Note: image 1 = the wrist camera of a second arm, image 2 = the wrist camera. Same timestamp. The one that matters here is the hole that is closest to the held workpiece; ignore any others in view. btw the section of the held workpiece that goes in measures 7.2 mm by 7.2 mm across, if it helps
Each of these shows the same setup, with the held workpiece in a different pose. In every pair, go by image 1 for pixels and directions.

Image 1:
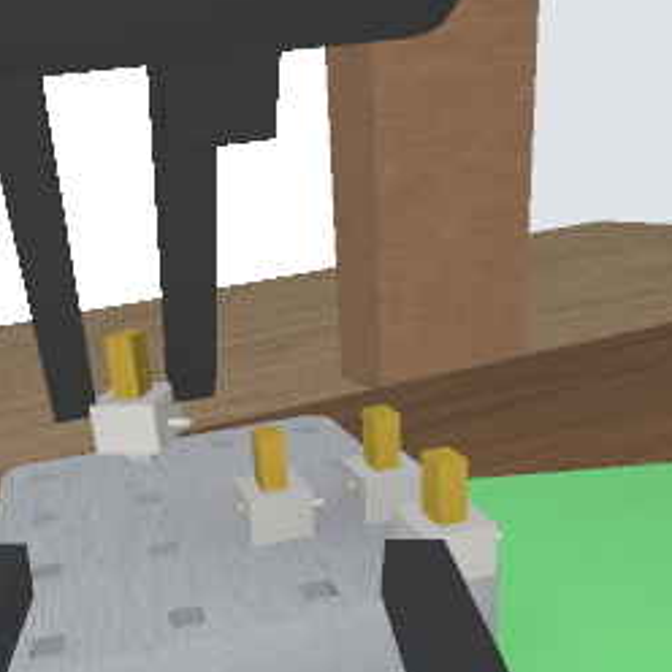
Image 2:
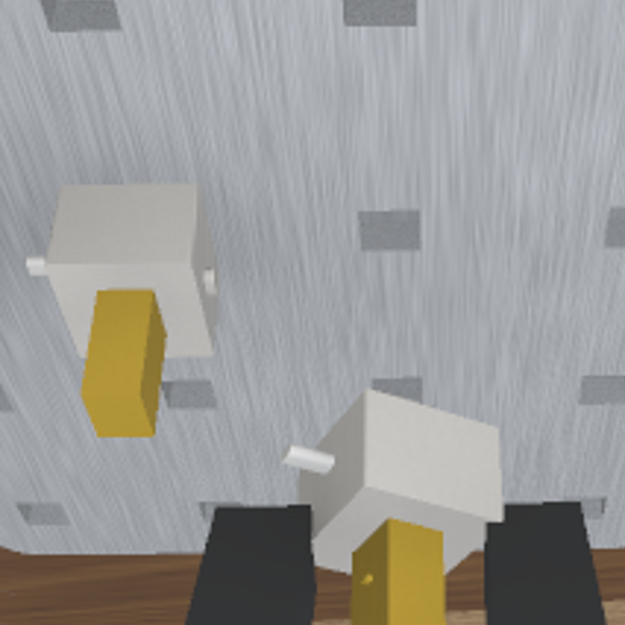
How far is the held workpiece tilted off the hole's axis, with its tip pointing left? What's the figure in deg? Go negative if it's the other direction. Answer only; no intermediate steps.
0
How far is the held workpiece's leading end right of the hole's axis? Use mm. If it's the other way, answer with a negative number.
-1.2
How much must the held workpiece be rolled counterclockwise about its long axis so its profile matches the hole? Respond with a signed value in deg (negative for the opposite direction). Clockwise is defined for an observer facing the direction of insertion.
29
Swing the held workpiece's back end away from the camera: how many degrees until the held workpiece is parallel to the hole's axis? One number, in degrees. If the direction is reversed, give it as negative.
1
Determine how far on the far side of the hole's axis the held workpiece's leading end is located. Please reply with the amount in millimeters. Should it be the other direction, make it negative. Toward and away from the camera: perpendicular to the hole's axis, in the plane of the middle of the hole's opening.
4.5
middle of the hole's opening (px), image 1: [163, 548]
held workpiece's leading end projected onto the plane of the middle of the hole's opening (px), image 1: [157, 542]
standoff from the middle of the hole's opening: 26.1 mm

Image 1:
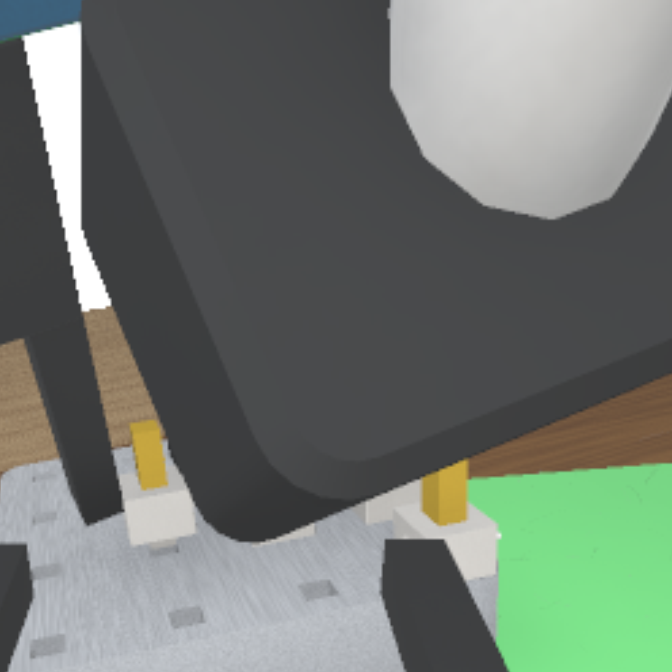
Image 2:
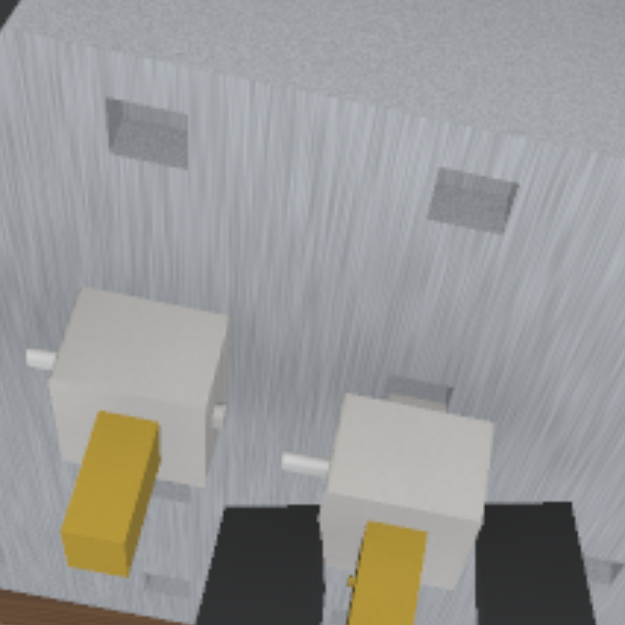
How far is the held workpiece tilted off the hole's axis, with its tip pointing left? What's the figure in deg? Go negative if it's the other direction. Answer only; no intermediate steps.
0
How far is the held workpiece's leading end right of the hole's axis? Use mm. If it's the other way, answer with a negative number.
0.0
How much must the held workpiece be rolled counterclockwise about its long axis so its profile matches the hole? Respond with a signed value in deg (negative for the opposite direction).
0
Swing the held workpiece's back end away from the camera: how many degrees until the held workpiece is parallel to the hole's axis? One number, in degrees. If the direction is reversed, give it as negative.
0
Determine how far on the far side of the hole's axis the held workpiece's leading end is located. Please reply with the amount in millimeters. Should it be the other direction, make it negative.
0.1
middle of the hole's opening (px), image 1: [163, 548]
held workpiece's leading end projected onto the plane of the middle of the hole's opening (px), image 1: [162, 548]
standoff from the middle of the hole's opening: 2.1 mm

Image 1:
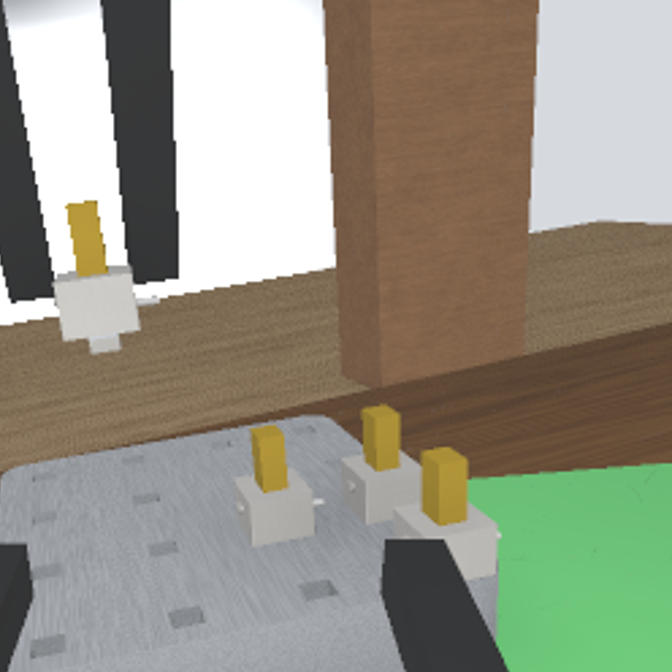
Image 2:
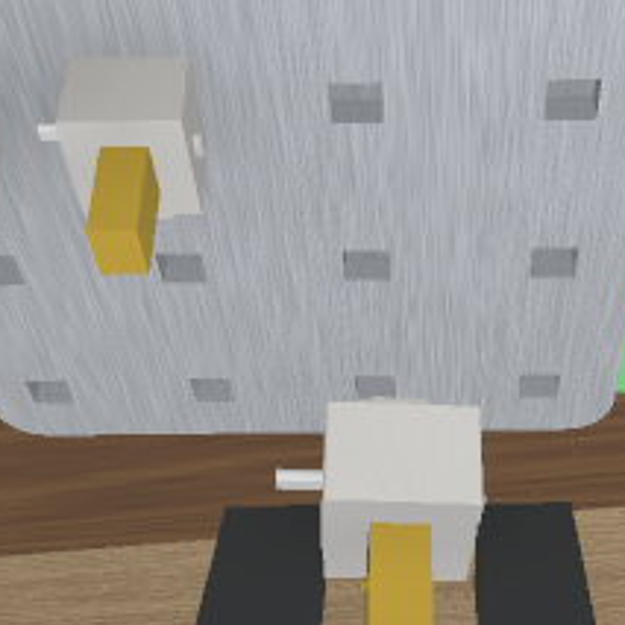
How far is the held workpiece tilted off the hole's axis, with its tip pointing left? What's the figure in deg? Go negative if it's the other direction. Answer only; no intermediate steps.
0
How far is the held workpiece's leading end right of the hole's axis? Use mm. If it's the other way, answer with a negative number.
-6.3
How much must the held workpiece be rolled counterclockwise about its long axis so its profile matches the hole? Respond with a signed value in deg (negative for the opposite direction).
5
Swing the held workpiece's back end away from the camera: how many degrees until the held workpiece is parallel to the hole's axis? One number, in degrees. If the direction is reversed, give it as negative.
0
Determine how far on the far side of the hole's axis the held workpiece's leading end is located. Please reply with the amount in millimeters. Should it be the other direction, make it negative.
-4.0
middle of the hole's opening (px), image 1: [163, 548]
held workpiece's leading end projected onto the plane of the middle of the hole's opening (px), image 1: [141, 558]
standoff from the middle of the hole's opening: 58.8 mm
